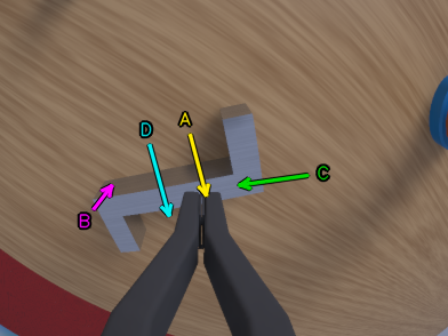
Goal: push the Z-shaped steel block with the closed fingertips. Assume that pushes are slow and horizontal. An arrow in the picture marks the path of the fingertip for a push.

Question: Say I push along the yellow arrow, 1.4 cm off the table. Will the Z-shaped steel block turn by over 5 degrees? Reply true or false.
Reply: true
